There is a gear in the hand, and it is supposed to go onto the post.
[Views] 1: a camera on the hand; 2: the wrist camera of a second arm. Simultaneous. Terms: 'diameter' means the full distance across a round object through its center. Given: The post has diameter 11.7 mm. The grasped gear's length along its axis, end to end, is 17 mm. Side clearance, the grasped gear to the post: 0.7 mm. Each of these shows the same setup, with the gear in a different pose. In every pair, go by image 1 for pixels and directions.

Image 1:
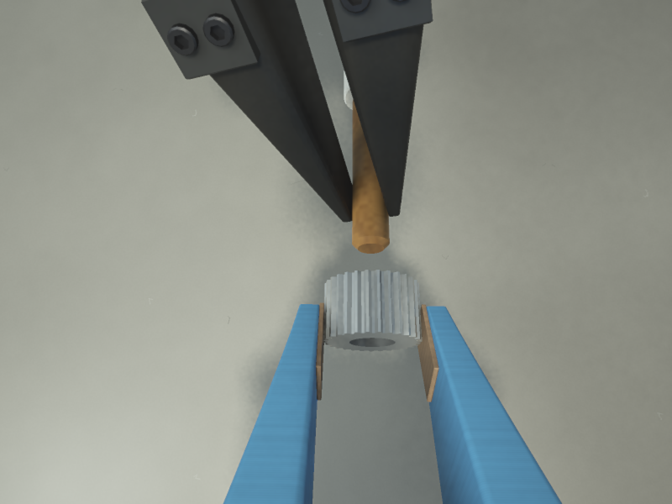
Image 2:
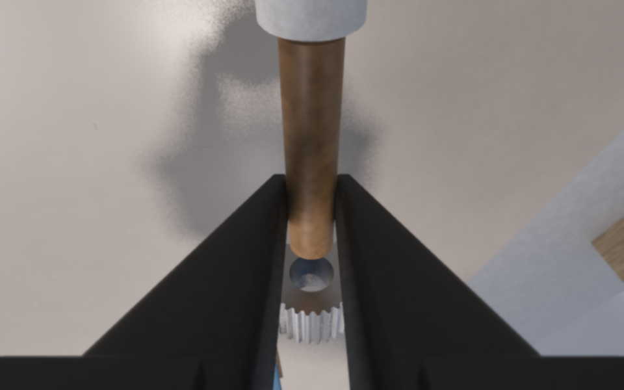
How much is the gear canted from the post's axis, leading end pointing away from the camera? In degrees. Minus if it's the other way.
0
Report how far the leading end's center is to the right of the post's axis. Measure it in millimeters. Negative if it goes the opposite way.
0.0
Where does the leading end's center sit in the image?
(371,285)

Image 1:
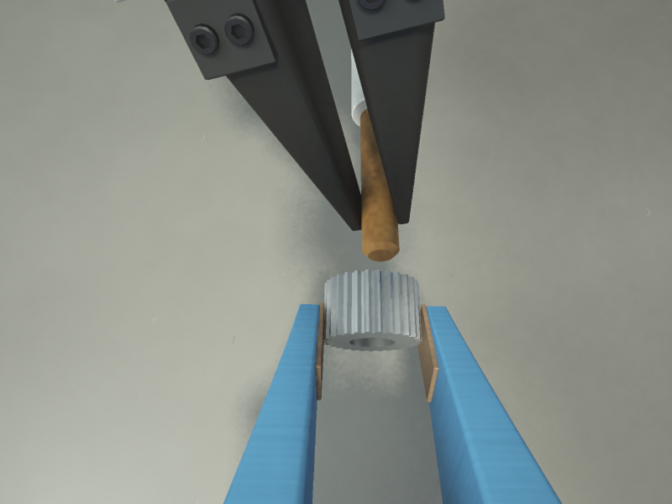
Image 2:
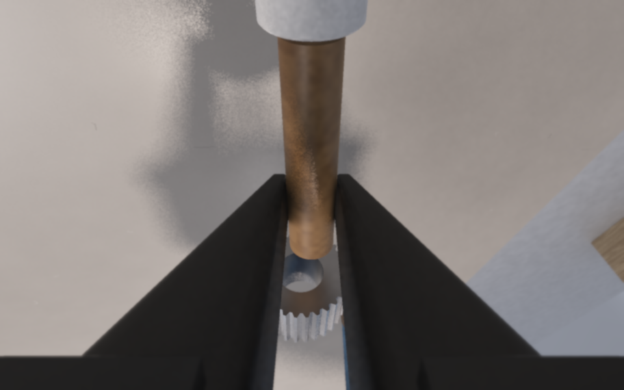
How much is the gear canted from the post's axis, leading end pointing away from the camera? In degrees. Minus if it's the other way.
-5
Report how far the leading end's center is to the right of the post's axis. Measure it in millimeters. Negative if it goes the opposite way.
-3.2
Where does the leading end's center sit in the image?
(371,285)

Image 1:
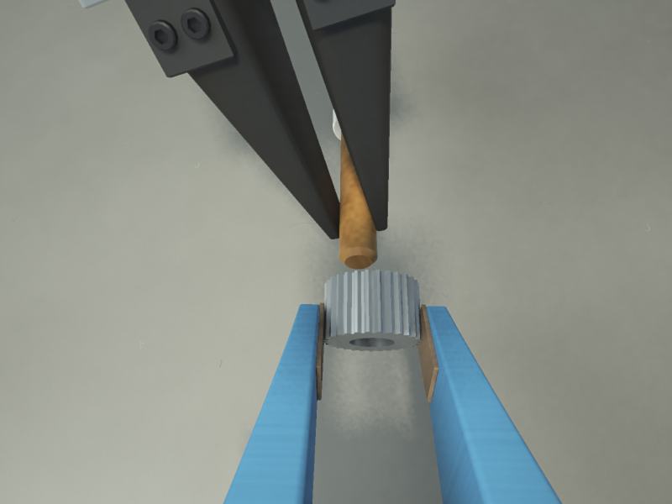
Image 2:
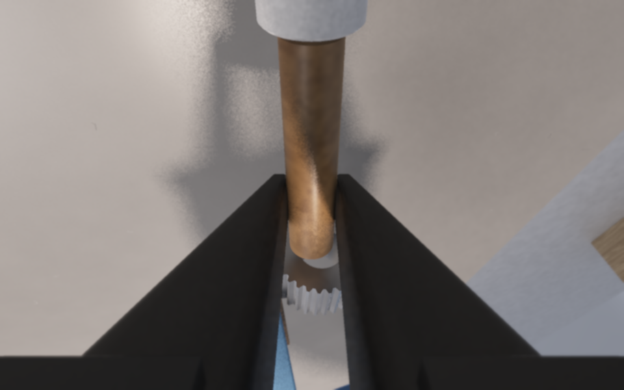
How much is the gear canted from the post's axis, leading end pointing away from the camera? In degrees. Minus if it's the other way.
-10
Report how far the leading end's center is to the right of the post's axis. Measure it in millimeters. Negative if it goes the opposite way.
3.8
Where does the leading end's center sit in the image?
(371,285)
